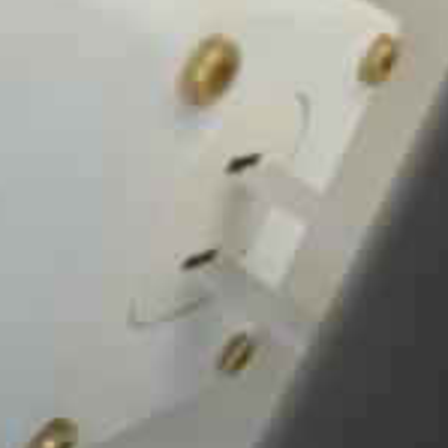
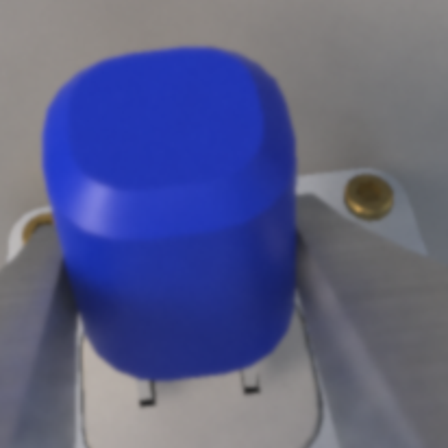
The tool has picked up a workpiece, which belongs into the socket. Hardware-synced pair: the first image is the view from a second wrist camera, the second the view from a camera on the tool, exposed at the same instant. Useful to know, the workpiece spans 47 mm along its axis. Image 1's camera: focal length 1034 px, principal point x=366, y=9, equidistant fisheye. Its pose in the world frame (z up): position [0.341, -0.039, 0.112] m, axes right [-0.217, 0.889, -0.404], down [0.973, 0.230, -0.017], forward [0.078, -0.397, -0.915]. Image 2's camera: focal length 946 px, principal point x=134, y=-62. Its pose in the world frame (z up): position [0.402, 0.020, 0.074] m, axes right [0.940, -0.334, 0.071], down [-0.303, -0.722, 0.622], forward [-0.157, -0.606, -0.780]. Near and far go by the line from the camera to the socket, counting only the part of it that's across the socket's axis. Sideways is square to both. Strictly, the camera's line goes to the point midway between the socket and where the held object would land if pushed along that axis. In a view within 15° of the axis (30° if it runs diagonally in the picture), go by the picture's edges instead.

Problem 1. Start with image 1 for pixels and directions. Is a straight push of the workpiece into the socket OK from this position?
Yes. It's lined up and straight, so guide it straight in.
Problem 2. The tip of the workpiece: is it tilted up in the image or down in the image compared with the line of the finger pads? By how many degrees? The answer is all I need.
0°
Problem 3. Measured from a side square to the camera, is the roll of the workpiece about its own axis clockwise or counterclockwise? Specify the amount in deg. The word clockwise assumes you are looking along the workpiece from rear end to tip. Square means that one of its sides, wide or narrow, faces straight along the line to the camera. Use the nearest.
Counterclockwise, 25°
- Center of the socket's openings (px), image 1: x=221, y=212
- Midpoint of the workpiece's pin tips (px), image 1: x=230, y=218
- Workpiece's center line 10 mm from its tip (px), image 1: x=303, y=268
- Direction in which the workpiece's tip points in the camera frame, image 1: [-0.81, -0.45, 0.37]
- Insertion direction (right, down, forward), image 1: [-0.81, -0.45, 0.37]
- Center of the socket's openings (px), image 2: x=196, y=372
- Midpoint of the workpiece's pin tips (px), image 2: x=195, y=368
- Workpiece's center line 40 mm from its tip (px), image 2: x=170, y=163
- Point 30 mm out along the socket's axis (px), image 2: x=179, y=231
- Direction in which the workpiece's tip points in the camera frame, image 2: [0.10, 0.77, 0.63]
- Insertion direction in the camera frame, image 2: [0.10, 0.77, 0.63]
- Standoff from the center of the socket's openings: 1.3 mm
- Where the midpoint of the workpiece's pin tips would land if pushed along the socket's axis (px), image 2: x=196, y=374
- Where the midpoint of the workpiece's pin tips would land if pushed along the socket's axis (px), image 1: x=221, y=211
